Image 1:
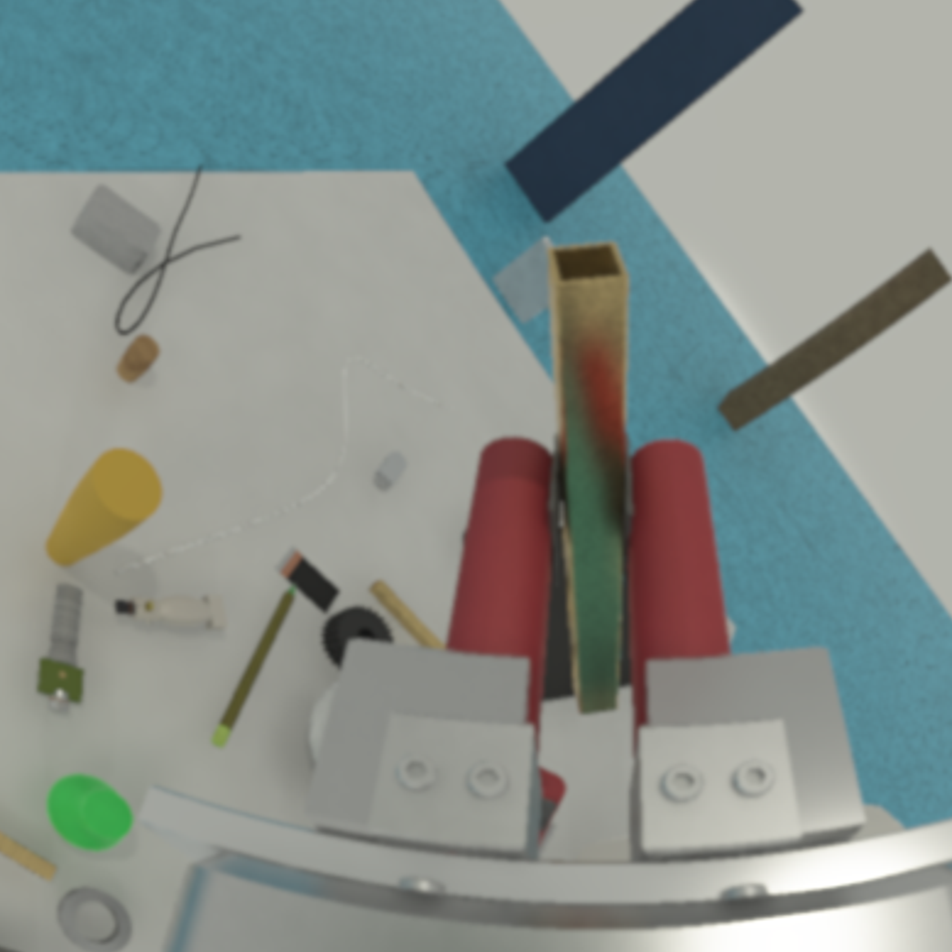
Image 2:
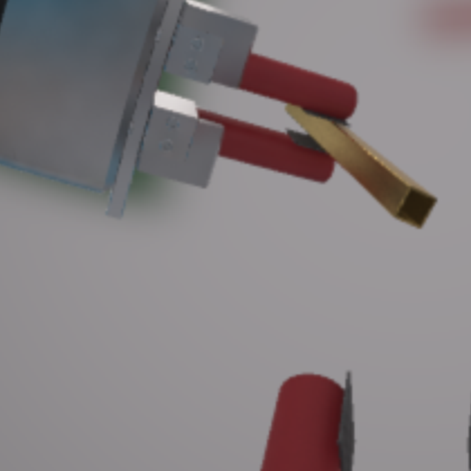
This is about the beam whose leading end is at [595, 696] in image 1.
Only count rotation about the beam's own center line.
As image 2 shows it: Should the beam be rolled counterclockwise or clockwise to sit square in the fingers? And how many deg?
10 deg counterclockwise
